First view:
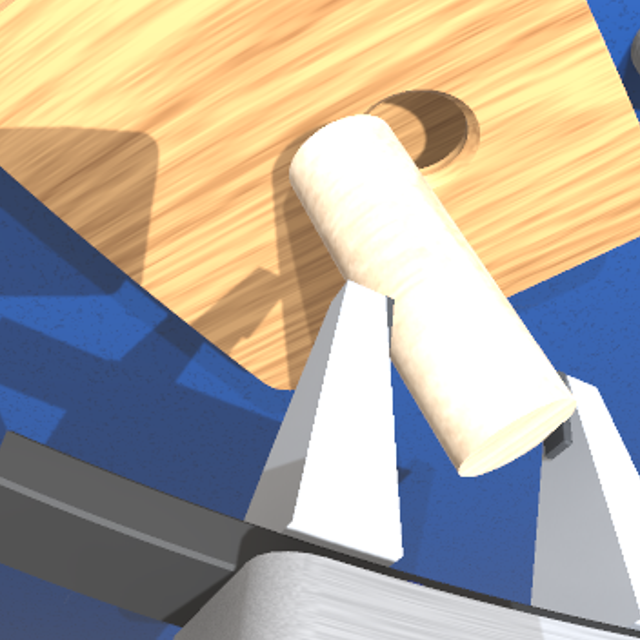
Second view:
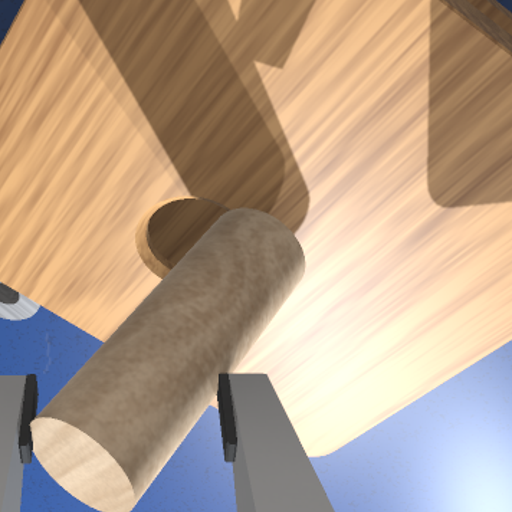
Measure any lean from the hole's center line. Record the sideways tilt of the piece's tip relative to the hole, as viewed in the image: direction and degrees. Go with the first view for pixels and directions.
Left, 18°
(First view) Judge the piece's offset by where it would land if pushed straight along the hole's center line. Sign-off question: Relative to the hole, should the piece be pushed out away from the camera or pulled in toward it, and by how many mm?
Out away from the camera, 4.6 mm
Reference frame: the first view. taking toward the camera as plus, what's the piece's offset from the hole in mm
+4.6 mm
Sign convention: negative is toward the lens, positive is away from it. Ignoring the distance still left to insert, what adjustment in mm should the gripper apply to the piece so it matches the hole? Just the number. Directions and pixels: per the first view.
4.6
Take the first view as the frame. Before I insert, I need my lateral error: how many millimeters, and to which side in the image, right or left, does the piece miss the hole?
13.8 mm, left
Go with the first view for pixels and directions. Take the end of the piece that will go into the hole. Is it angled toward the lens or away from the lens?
Toward the lens
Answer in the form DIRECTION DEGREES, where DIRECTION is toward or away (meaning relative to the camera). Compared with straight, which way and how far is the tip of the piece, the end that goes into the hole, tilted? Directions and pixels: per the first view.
toward 12
